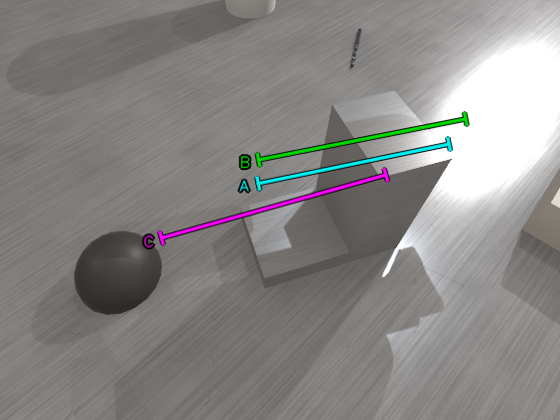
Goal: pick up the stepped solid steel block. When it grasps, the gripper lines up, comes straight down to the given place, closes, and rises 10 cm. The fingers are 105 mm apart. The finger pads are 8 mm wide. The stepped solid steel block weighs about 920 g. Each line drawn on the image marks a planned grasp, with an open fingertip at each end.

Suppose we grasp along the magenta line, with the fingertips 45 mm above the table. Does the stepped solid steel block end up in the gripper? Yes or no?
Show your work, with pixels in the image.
Open fingertips: [161, 238] and [385, 174]
Way in: a finger hits the stepped solid steel block at [399, 125].
Answer: No
